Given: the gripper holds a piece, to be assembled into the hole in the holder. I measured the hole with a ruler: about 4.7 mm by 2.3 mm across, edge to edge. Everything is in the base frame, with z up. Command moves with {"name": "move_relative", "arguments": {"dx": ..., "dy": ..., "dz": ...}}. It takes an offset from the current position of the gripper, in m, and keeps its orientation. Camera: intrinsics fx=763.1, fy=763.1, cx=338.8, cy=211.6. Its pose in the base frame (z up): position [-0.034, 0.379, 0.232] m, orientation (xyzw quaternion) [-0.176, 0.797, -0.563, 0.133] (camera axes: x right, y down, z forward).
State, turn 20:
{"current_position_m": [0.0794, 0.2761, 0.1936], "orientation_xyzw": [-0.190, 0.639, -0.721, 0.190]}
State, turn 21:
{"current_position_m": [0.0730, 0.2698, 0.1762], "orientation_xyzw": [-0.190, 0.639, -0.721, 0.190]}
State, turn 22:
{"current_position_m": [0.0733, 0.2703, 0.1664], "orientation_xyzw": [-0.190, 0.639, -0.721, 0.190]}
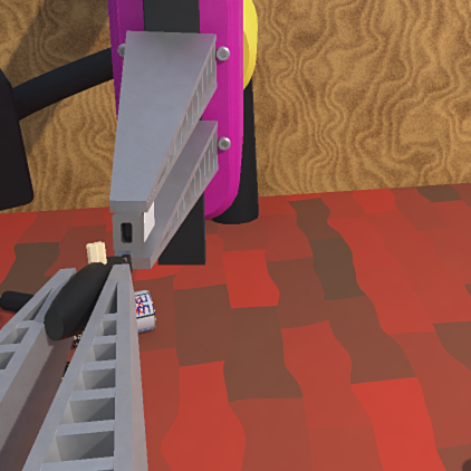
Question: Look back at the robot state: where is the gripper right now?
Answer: [0.0733, 0.2703, 0.1664]
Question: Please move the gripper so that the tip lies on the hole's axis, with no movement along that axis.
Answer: {"name": "move_relative", "arguments": {"dx": 0.0007, "dy": -0.0003, "dz": 0.0060}}
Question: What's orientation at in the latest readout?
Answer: [-0.190, 0.639, -0.721, 0.190]
